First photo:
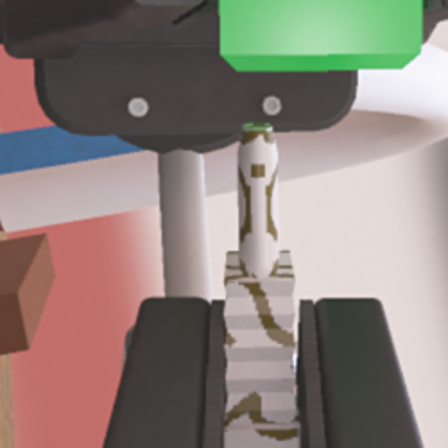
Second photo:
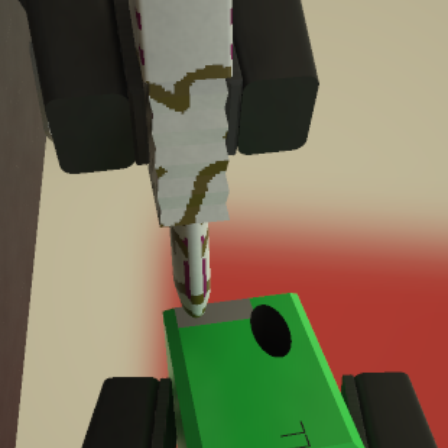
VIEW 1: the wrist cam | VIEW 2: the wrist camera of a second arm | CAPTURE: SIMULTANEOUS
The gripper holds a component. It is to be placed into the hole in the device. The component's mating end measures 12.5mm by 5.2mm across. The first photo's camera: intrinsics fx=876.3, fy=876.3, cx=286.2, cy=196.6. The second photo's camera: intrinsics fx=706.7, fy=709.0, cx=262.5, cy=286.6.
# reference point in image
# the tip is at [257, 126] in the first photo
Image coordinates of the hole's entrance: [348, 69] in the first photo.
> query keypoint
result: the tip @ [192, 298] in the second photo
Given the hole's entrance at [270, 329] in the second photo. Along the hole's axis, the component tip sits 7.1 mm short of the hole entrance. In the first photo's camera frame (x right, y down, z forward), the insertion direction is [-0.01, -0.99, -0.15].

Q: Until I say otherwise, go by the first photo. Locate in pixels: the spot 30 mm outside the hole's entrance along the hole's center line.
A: [347, 297]
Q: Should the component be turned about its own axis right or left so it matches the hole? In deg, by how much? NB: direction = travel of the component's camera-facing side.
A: 0°
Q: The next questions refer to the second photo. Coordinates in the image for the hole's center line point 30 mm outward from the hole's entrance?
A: [274, 154]
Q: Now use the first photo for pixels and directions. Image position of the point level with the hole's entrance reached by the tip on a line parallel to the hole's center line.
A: [256, 70]
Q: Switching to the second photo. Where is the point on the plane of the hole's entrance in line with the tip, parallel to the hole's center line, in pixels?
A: [194, 335]
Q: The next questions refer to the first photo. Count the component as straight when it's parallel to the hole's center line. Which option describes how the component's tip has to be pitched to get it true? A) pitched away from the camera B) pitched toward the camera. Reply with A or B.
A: A
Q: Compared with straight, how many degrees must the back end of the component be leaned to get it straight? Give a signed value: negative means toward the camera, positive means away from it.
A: -2°
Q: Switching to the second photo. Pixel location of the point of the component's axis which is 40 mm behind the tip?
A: [177, 27]
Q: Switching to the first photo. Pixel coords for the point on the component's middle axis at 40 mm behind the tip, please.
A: [260, 420]
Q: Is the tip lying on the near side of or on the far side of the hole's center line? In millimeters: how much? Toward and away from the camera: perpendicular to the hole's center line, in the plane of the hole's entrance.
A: Near side, 2 mm
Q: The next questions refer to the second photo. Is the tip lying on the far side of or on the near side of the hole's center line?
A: Near side
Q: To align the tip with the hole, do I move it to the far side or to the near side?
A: Far side
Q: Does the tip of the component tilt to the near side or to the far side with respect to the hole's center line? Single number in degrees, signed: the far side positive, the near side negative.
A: 2
